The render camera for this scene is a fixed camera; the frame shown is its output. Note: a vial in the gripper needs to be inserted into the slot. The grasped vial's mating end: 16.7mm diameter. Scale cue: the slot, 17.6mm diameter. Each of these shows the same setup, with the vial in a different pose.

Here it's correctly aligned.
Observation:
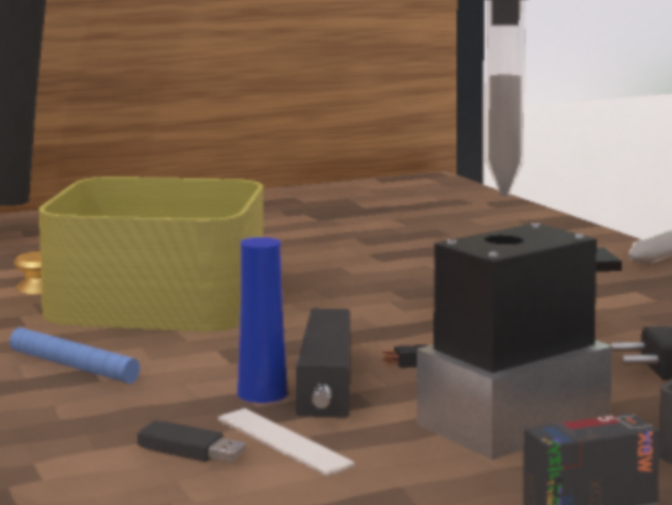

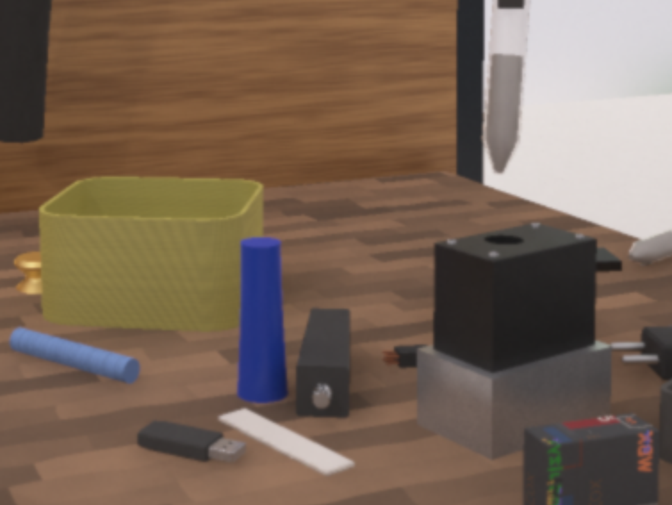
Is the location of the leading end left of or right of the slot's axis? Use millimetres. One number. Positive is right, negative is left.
-2.5
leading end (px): x=498, y=174
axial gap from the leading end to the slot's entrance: 29.8 mm

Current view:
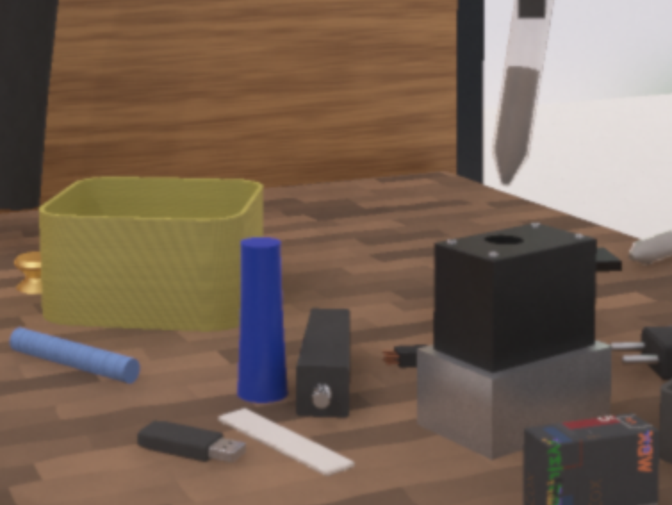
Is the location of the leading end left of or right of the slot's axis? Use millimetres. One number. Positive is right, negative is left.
0.3
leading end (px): x=505, y=185
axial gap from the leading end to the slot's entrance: 24.6 mm

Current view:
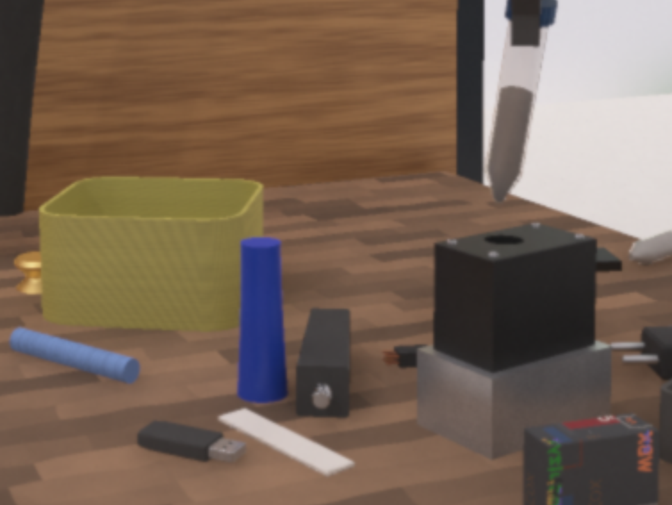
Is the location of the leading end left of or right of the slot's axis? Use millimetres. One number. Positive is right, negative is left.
-2.6
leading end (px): x=498, y=201
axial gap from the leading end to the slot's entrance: 18.2 mm

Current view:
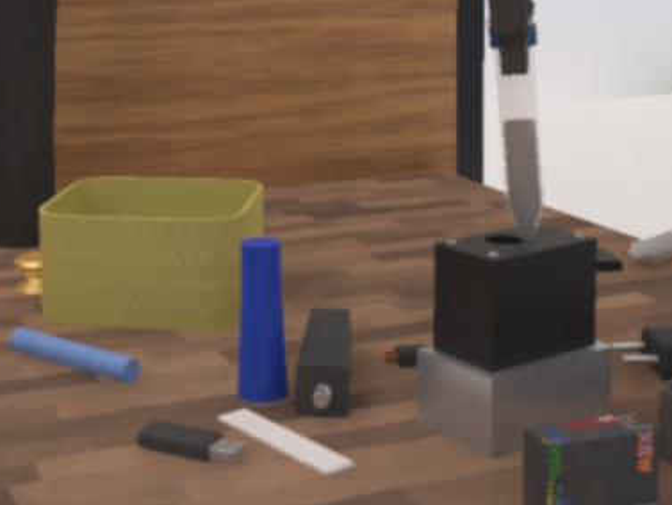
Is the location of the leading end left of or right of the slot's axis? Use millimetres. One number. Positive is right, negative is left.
10.4
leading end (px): x=527, y=238
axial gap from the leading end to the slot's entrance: 0.3 mm

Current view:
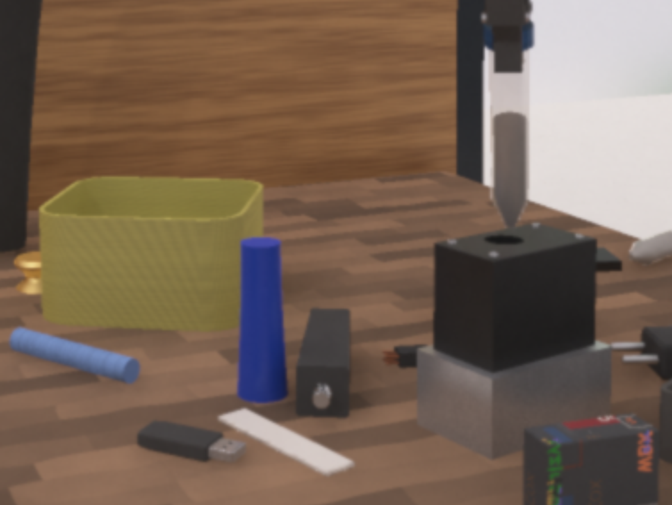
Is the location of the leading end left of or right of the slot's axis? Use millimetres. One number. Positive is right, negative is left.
2.9
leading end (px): x=510, y=227
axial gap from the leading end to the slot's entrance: 5.9 mm

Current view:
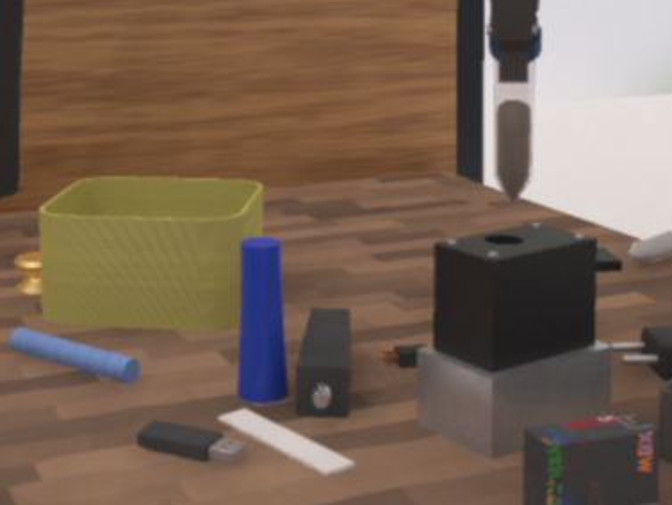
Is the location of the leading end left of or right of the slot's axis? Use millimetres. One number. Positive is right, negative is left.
3.6
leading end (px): x=512, y=198
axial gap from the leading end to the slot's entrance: 19.2 mm

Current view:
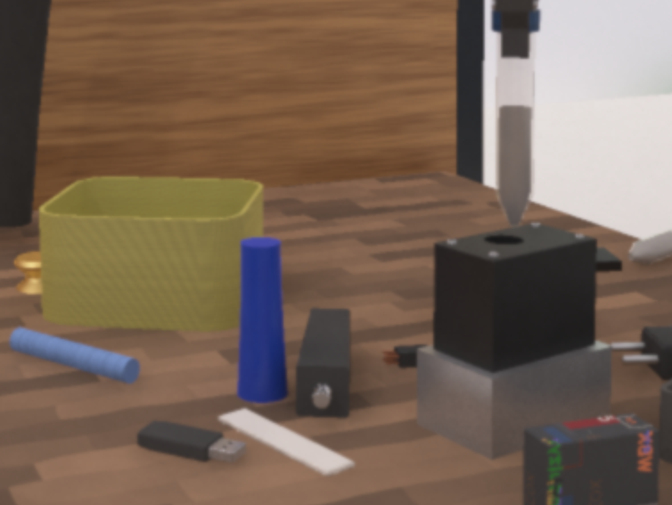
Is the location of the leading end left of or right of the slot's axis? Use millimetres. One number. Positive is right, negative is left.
4.4
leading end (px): x=514, y=226
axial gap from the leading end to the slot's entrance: 7.4 mm
